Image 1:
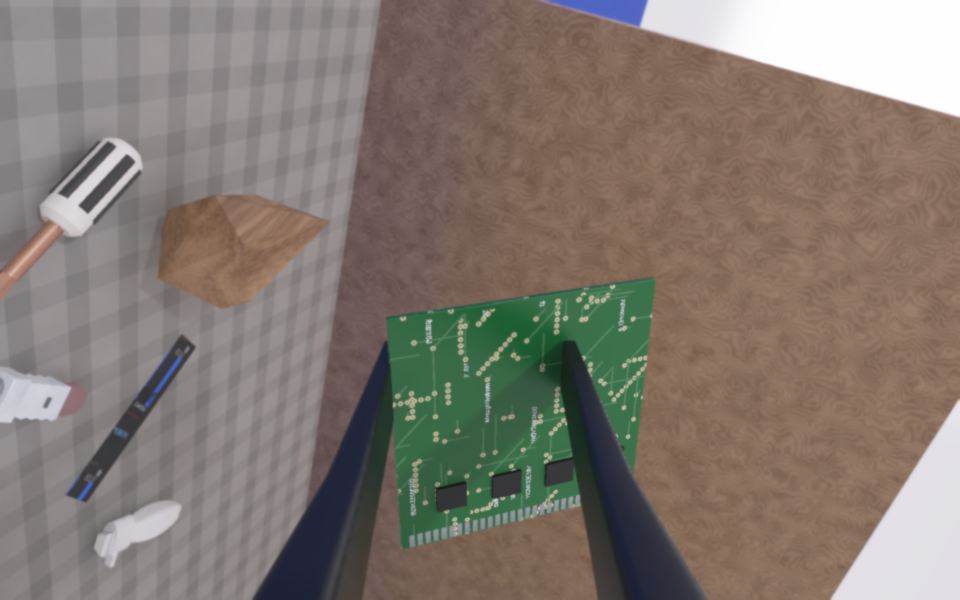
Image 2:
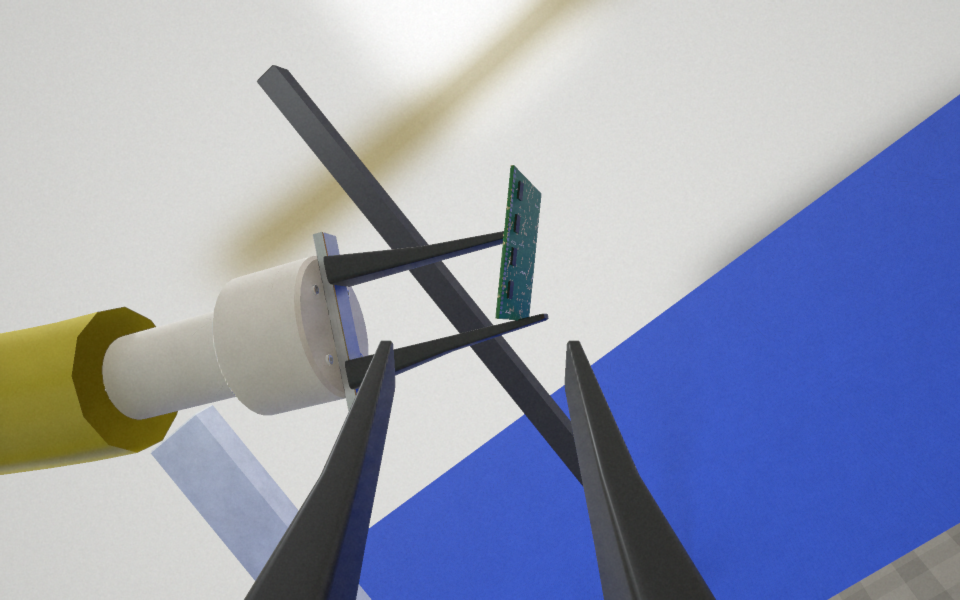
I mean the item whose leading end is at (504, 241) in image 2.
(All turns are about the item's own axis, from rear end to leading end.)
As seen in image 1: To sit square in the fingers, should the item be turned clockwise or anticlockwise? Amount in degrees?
19 degrees clockwise
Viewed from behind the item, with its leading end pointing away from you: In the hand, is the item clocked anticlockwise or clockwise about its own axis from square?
anticlockwise
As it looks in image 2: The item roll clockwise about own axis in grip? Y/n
yes
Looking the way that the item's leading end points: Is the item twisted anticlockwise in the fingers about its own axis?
yes
